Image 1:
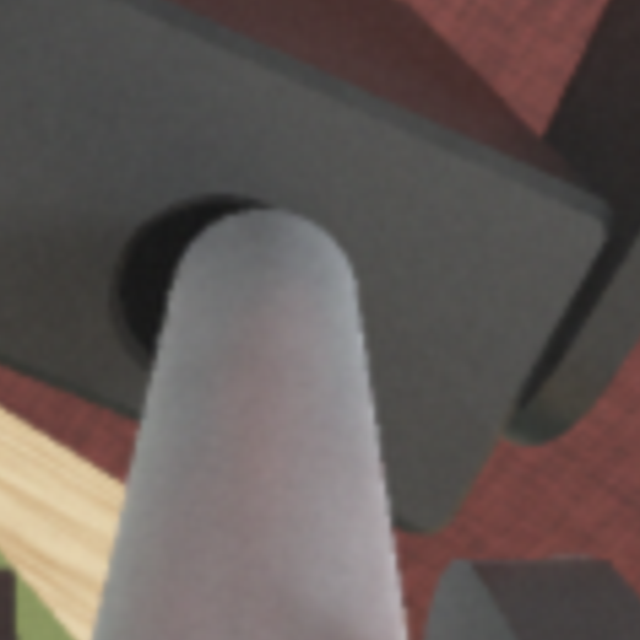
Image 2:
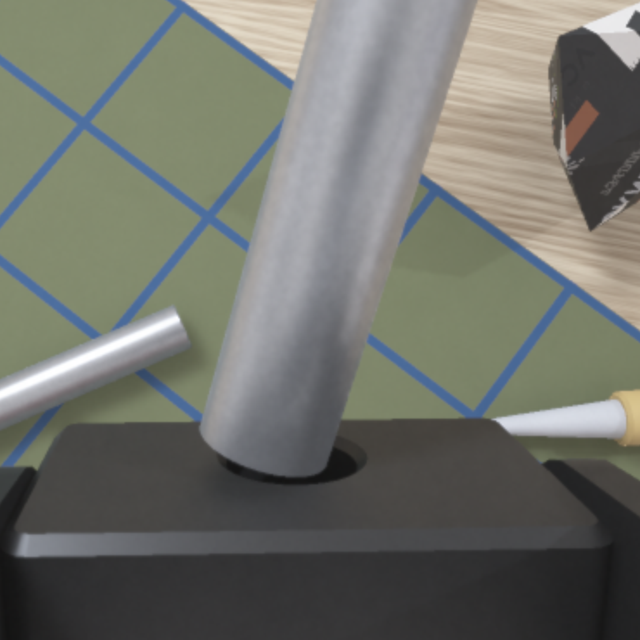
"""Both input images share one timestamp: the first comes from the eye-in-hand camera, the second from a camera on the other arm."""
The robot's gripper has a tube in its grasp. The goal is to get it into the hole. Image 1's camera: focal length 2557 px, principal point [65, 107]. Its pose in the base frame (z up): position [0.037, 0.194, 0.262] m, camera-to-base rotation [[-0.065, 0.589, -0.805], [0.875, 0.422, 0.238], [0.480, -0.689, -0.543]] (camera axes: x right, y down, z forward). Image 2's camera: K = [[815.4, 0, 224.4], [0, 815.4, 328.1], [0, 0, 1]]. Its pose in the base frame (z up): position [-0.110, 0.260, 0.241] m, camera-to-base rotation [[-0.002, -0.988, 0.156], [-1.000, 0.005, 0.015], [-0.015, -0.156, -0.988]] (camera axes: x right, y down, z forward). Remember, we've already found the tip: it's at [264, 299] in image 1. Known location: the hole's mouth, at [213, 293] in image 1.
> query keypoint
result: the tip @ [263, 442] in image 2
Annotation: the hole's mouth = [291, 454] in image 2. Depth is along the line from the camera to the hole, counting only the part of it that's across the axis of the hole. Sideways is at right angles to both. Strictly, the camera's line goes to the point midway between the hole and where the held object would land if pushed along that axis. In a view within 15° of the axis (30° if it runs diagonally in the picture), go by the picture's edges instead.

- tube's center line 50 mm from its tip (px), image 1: [256, 473]
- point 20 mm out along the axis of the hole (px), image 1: [265, 399]
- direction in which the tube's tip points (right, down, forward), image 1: [0.08, -0.12, 0.99]
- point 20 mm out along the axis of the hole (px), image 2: [293, 266]
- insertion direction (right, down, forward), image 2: [0.01, 0.97, 0.22]
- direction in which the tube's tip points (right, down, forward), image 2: [-0.25, 0.93, 0.28]
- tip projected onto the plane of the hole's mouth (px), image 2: [263, 460]
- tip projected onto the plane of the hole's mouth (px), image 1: [259, 290]
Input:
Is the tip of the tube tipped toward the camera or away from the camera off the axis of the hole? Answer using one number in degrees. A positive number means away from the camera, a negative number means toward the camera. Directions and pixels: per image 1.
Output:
14.5
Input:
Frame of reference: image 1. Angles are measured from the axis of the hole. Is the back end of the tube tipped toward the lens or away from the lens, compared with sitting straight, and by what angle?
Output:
Toward the lens, 14.5°
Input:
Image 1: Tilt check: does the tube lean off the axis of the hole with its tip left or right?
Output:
right
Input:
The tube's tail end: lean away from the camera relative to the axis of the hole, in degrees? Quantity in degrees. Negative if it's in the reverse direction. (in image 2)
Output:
-2.9
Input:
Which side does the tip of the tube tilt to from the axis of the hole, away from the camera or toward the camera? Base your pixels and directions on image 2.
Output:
away
